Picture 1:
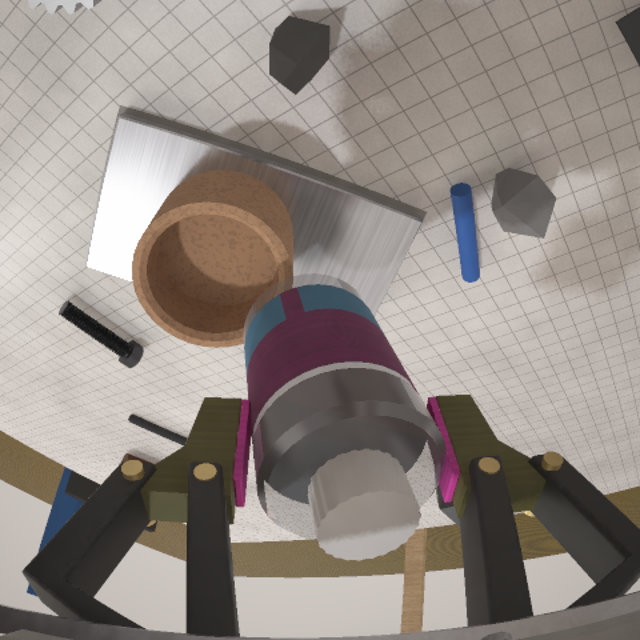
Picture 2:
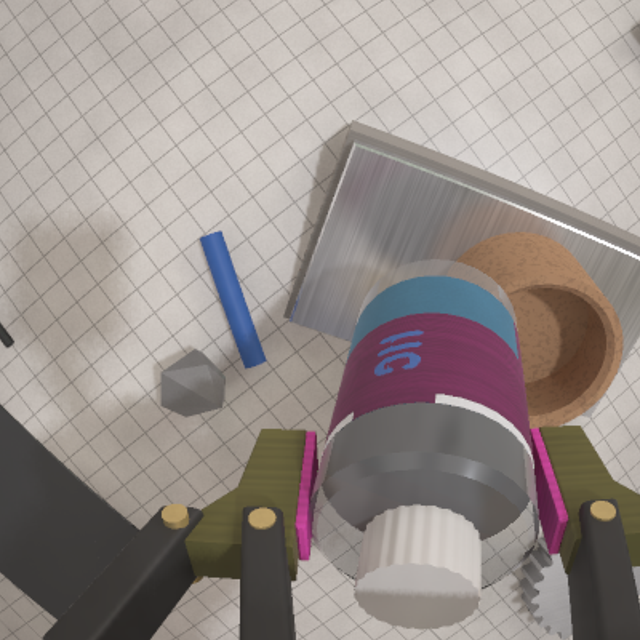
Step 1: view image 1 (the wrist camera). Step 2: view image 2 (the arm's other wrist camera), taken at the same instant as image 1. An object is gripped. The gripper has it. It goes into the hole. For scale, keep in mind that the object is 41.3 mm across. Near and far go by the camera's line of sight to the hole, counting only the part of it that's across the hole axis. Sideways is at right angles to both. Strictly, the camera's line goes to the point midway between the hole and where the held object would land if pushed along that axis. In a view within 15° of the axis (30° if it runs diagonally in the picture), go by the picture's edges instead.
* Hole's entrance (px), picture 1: (210, 280)
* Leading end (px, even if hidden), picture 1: (307, 331)
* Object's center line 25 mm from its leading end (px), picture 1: (320, 373)
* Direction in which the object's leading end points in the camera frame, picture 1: [-0.12, -0.40, 0.91]
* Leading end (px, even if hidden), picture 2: (437, 326)
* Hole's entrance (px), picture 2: (538, 359)
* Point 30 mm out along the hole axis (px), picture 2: (564, 420)
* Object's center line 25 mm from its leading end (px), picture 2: (433, 385)
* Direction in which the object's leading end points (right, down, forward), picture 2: [0.12, -0.51, 0.85]
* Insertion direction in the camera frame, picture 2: [0.01, -0.43, 0.90]
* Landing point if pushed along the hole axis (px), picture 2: (434, 313)
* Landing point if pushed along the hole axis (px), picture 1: (307, 319)
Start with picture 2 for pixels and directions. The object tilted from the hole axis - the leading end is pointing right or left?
Right
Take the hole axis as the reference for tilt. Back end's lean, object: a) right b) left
b
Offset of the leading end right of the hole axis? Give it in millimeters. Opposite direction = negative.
-23.4
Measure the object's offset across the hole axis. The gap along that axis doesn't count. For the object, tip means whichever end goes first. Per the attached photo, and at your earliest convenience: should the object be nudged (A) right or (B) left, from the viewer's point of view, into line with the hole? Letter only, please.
A
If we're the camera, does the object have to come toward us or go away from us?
away from us
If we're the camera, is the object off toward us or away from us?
toward us
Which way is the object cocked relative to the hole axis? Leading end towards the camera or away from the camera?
Towards
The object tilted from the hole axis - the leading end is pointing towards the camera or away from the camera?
Towards
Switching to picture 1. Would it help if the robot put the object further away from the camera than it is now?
No
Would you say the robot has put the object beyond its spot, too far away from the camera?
Yes
